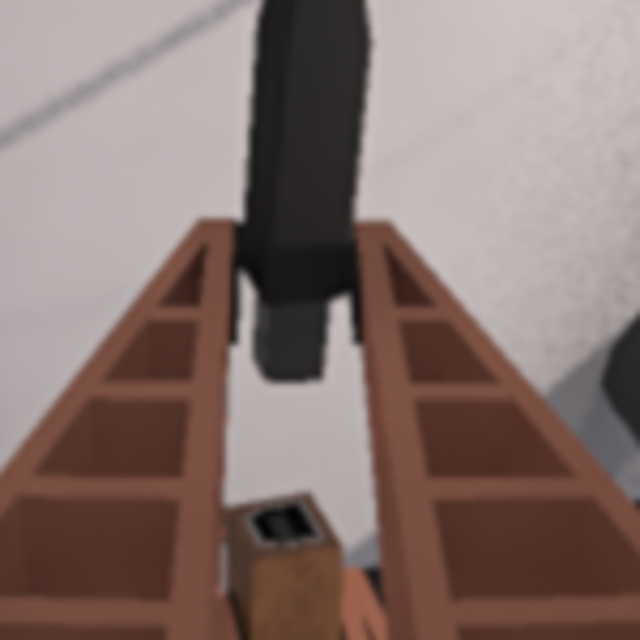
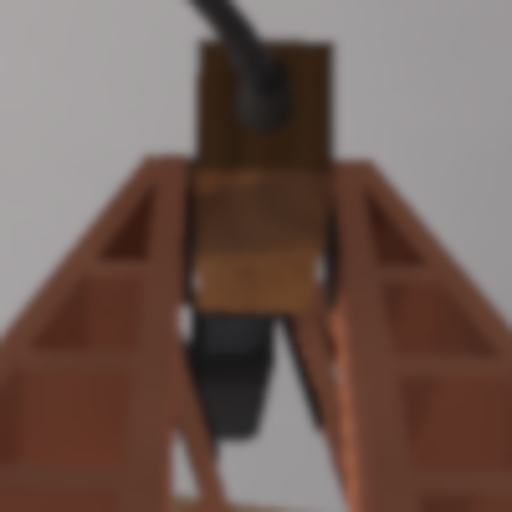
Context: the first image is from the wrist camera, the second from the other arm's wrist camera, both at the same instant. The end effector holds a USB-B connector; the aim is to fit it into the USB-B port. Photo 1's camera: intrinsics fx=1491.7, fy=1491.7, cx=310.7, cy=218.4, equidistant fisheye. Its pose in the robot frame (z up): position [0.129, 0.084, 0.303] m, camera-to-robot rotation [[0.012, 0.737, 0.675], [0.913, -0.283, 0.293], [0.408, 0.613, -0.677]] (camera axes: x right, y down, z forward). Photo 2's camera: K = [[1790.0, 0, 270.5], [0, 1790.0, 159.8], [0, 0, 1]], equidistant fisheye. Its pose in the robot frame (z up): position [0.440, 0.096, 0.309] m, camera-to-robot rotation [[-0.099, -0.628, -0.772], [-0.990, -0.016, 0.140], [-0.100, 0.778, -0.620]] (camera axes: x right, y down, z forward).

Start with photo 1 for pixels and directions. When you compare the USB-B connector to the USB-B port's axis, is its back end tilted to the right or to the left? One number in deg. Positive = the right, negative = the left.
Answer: 3
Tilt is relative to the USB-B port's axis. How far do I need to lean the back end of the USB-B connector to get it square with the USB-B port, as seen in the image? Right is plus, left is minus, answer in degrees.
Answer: -3°
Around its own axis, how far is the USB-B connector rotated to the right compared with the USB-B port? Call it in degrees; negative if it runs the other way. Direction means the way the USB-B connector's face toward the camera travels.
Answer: -1
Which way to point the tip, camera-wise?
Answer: Toward the camera.
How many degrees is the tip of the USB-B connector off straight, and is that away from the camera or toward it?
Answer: 2°, away from the camera
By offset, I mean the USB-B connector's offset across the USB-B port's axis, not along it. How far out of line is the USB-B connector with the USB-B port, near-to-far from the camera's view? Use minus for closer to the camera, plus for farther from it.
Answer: +3.5 mm
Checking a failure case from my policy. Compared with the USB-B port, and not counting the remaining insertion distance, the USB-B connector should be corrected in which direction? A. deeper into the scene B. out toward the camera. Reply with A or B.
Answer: B
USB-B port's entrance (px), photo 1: (282, 524)
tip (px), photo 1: (285, 367)
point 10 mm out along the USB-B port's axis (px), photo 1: (282, 460)
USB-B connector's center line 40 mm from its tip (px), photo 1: (310, 64)
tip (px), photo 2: (240, 288)
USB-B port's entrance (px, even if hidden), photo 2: (255, 255)
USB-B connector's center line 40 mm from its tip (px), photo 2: (223, 394)
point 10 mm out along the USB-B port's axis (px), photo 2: (253, 284)
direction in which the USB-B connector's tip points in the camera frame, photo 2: [0.07, -0.43, -0.90]
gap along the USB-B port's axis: 21.4 mm
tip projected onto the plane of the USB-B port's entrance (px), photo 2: (243, 226)
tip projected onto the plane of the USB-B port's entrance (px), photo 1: (283, 508)
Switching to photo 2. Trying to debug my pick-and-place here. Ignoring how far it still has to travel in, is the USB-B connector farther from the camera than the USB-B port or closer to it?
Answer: Farther
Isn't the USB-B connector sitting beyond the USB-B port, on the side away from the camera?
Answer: Yes
